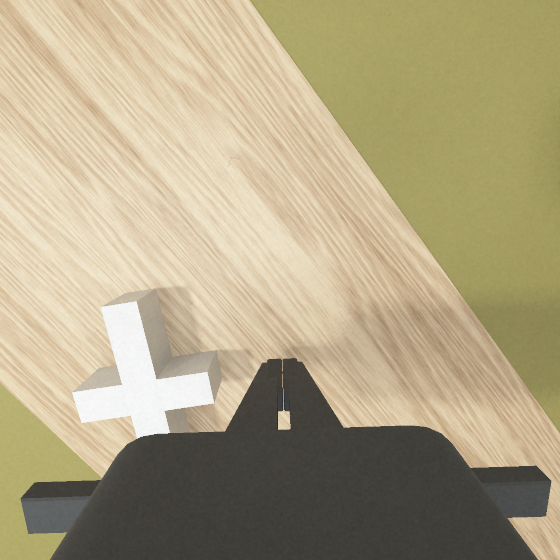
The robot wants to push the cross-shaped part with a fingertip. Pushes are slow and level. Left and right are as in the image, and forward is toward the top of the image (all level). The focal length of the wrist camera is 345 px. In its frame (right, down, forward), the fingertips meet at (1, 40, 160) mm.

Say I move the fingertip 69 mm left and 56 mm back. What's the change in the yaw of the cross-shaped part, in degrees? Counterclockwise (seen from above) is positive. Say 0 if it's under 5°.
-32

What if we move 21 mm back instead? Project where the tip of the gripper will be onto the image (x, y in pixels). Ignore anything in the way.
(282, 406)
